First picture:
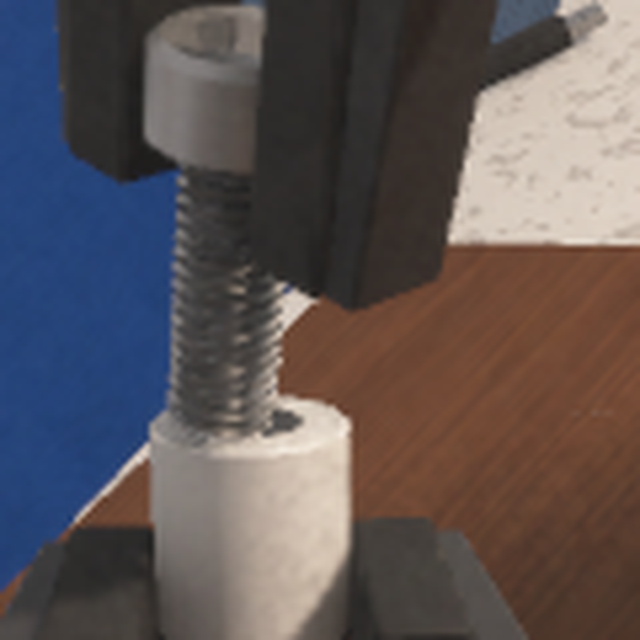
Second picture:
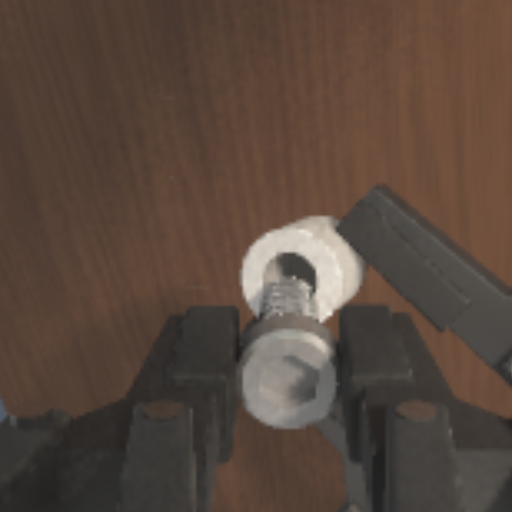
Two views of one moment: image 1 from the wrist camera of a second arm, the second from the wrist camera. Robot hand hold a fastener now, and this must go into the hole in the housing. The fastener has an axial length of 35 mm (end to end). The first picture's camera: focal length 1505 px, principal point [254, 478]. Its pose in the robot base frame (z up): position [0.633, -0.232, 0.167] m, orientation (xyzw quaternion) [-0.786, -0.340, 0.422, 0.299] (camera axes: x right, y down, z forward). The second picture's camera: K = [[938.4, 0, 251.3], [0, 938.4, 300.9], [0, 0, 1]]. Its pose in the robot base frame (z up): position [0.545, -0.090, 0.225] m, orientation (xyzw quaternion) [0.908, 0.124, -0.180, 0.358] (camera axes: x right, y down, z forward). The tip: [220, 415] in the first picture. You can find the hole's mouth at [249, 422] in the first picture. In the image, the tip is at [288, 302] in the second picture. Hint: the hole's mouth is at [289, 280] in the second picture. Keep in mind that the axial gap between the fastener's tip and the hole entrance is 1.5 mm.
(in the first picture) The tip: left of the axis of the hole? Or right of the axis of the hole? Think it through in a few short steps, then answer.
Tip at [220, 415], hole at [249, 422]
Gap along the axis ≈ 1.5 mm
Pushed straight in, it lands at [221, 431]
Its miss has a component of 28.2 px left
Scale that way ≈ 10.82 px/mm
Offset = 28.2 / 10.82 = 2.6 mm
Answer: Left

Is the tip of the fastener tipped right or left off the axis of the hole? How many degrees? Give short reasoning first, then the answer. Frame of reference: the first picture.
Tip at [220, 415]
30 mm back along its center line: [241, 101]
If it were straight, that would be at [210, 75]
The difference has a component of 30.4 px right
At about 12.16 px/mm, that's 30.4 / 12.16 = 2.5 mm
Its tail end leans asin(2.5 / 30) = 5° that way, so its tip points left
Answer: 5° left

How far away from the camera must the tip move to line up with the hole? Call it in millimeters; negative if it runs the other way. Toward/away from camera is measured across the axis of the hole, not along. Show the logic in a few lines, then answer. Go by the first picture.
The first picture: tip at [220, 415], hole at [249, 422]
The second picture: tip at [288, 302], hole at [289, 280]
Let g be the gap along the axis, d the offset away from the first picture's camera, and s the offset to the right in the first picture
s ≈ -2.6 mm
In the first picture it looks 0.7 mm out along the axis: 0.96 g + 0.28 d = 0.7
In the second picture it looks 3.3 mm across the axis (down is positive): -0.96 d - 0.29 s = 3.3
Solving: g = 1.5 mm, d = -2.7 mm
Answer: 2.7

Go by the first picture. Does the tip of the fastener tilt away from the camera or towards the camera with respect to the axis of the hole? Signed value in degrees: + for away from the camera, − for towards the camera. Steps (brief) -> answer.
If it were straight, the fastener would be seen about 74° from end-on
It's seen about 57° from end-on
Its tail end leans 74 - 57 = 17° towards the camera, so its tip points away from the camera
Answer: 17
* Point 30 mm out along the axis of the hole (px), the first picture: [241, 90]
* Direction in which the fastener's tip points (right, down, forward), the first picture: [-0.07, 0.81, 0.58]
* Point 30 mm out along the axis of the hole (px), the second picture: [233, 313]
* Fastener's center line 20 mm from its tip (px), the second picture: [289, 343]
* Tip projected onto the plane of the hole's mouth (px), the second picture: [291, 300]

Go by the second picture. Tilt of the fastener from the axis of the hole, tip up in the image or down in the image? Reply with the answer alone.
Up

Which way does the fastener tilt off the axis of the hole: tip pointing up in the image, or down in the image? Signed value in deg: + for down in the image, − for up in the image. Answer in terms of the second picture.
-8
